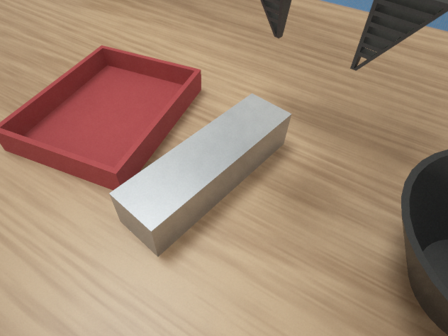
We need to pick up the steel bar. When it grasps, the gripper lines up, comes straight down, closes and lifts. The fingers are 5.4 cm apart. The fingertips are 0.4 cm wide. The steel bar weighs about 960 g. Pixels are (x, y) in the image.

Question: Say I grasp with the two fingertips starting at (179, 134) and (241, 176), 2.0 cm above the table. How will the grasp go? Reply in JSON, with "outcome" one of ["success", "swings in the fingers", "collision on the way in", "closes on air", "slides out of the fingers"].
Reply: {"outcome": "success"}
